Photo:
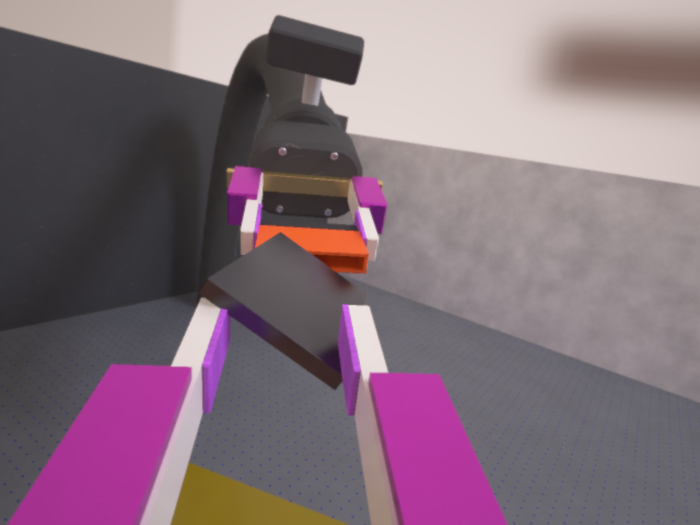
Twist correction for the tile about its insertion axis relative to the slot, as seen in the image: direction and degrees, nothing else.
counterclockwise 30°

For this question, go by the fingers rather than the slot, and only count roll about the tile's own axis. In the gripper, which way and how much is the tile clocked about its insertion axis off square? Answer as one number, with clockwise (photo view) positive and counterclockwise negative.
30°

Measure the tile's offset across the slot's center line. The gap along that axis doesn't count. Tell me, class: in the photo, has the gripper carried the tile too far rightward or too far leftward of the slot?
It has carried it too far rightward.

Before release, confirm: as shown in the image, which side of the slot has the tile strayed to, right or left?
Right

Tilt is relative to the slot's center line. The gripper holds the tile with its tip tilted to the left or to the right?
The tip is tilted to the right.

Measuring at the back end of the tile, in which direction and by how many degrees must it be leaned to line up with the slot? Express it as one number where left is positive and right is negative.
-12°

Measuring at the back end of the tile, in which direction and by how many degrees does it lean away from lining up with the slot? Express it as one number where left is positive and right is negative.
+12°

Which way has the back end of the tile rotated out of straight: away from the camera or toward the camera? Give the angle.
Toward the camera, 11°

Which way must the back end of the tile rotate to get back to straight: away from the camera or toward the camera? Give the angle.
Away from the camera, 11°

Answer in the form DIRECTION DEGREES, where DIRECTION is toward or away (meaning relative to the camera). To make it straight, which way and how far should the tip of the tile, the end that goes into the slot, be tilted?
toward 11
